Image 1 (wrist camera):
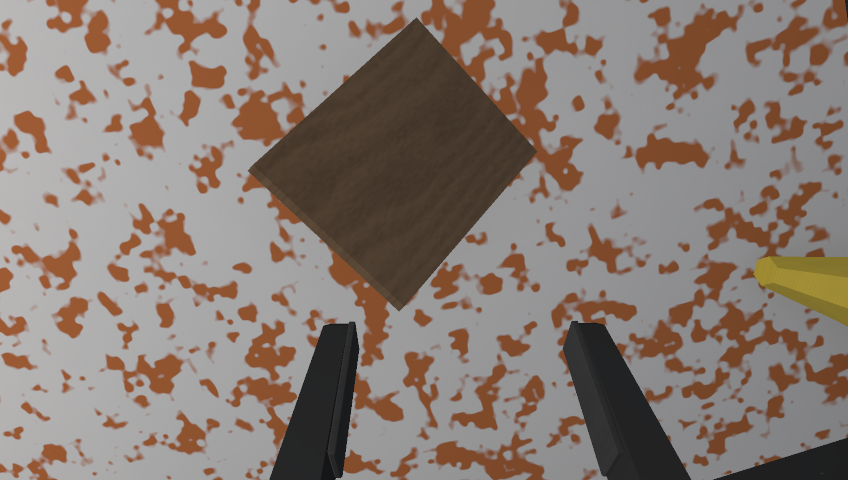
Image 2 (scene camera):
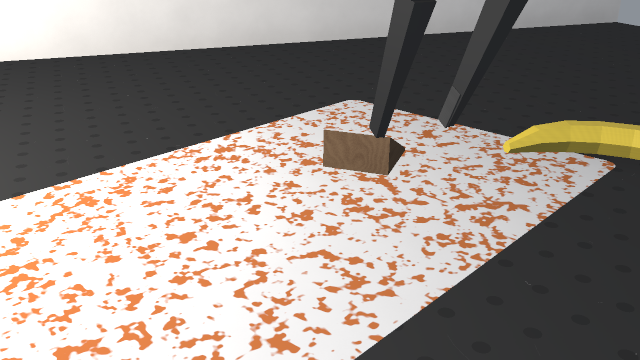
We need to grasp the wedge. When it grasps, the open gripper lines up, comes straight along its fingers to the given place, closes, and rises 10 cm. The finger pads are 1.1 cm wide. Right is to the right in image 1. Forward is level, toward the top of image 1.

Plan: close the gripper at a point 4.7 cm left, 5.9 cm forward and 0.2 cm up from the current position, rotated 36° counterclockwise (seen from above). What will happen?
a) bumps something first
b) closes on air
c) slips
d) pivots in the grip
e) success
b
